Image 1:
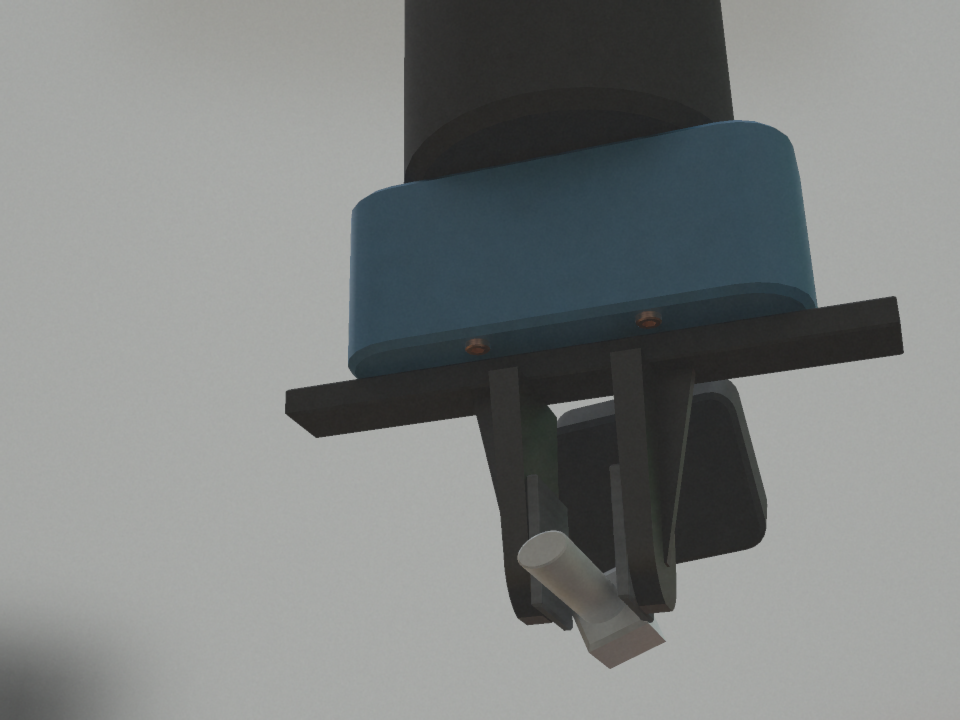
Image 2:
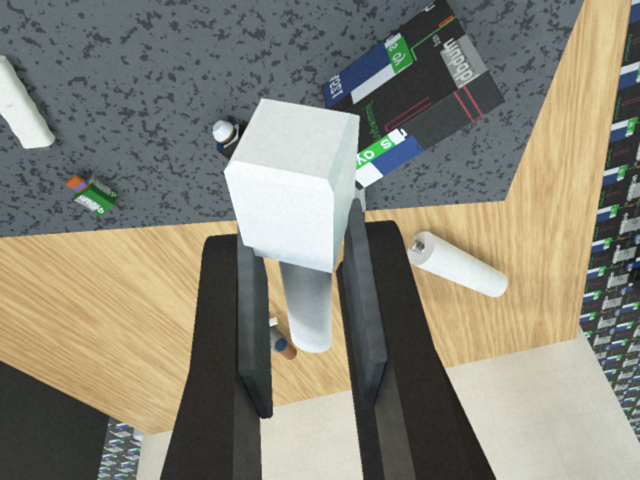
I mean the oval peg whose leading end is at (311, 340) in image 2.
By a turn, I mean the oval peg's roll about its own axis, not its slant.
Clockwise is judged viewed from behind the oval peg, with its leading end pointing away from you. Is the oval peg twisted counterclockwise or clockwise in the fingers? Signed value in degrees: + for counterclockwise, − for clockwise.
-21

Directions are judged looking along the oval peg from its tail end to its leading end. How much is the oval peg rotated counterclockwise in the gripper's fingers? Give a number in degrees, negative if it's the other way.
-21

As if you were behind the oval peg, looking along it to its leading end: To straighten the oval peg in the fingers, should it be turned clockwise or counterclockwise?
counterclockwise
